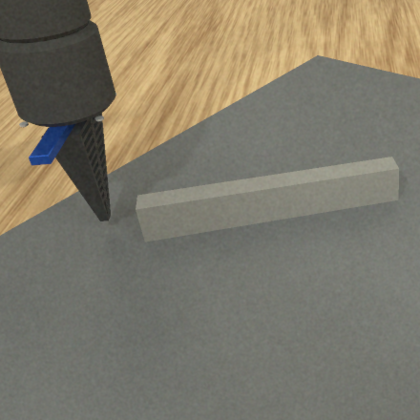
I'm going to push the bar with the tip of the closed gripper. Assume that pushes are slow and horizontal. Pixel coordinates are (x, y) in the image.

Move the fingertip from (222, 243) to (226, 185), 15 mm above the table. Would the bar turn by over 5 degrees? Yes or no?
Yes
